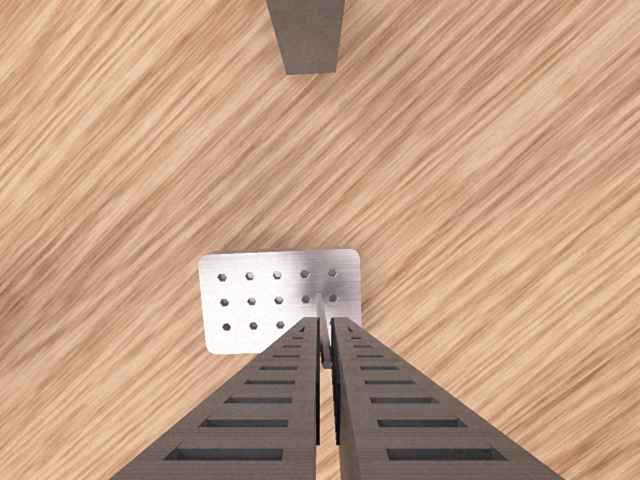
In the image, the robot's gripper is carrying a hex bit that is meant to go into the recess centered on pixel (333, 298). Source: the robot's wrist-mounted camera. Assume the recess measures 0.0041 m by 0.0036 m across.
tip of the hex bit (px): (318, 295)
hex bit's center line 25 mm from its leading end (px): (321, 316)
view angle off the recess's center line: 19°
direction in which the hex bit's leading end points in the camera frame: [-0.05, -0.14, 0.99]
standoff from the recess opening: 2.9 mm
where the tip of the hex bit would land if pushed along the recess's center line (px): (318, 293)
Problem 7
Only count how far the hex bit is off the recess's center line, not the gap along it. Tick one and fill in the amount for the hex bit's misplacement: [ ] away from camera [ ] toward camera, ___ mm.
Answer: Toward camera, 2.6 mm
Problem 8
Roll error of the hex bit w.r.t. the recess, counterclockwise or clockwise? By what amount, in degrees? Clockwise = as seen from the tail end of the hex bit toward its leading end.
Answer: Unclear from this view: somewhere between 24° clockwise and 11° counterclockwise. I'd look again from closer, or from another side.
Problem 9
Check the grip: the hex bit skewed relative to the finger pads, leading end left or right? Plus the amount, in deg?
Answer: 3° left
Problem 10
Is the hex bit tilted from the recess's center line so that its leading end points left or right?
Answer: left
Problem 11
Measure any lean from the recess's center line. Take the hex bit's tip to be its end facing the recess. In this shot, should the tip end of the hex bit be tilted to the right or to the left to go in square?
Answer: It should be tilted to the right.
